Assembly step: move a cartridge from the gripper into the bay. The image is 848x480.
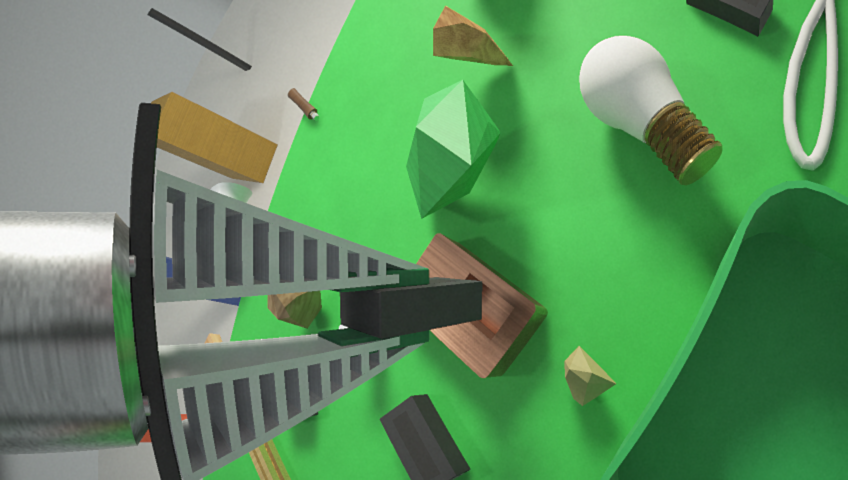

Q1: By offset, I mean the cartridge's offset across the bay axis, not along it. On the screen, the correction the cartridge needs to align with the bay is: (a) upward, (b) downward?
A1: (b) downward

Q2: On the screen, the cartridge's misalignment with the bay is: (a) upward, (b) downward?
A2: (a) upward

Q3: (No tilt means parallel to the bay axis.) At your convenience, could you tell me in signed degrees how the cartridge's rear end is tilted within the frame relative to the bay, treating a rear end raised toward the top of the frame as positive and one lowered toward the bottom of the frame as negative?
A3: -16°

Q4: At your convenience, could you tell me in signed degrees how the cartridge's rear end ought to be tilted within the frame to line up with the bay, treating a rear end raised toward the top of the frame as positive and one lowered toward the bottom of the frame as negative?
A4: +16°

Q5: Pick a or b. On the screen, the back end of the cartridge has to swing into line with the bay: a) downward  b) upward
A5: b

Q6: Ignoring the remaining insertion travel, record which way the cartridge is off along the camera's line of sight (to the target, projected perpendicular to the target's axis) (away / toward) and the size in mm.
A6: Toward, 2.6 mm

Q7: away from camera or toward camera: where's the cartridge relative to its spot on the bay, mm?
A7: toward camera, 2.6 mm

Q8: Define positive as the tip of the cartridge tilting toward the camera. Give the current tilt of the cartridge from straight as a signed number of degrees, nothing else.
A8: 12

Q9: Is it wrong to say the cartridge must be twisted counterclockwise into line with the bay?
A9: Yes

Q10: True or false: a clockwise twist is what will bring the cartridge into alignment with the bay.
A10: True

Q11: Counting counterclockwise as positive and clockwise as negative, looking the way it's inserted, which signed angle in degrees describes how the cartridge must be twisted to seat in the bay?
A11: -29°
